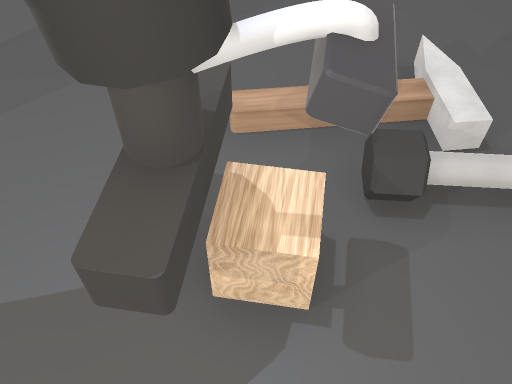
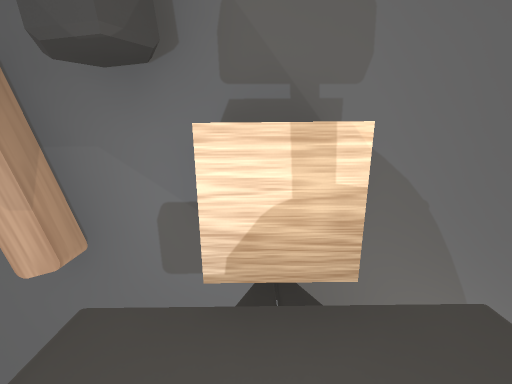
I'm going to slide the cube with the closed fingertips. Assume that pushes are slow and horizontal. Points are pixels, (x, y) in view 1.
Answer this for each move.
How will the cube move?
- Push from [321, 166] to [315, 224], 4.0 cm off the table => It slides, and turns clockwise by about 35° (seen from above).
